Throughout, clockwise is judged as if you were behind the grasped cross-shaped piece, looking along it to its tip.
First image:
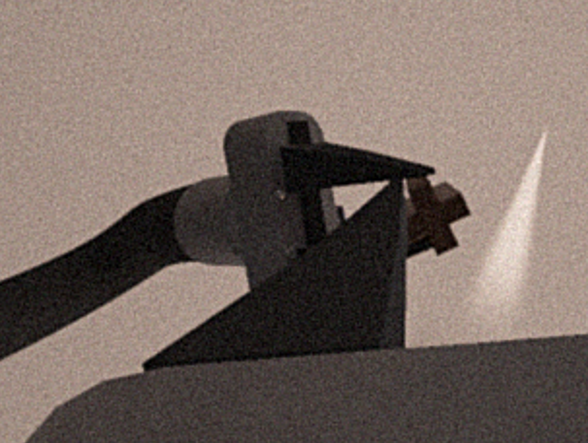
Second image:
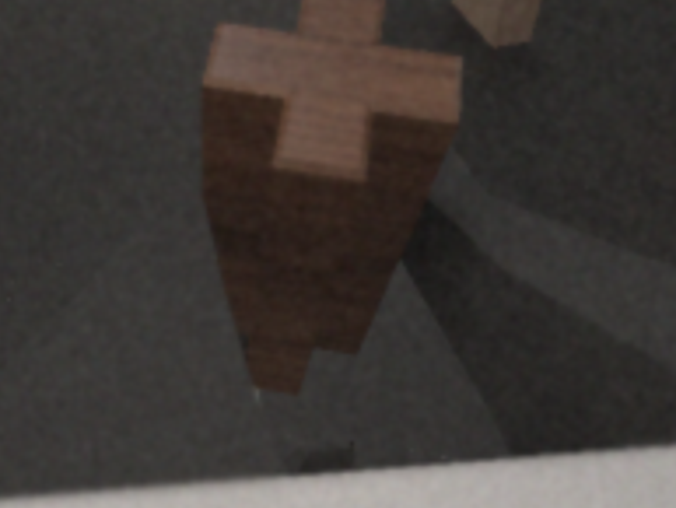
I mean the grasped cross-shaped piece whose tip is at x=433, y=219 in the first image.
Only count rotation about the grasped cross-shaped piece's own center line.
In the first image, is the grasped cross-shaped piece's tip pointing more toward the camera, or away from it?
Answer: Toward
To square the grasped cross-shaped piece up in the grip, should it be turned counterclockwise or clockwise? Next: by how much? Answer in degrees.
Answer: Counterclockwise, 16°
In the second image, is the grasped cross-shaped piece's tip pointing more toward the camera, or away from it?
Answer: Away
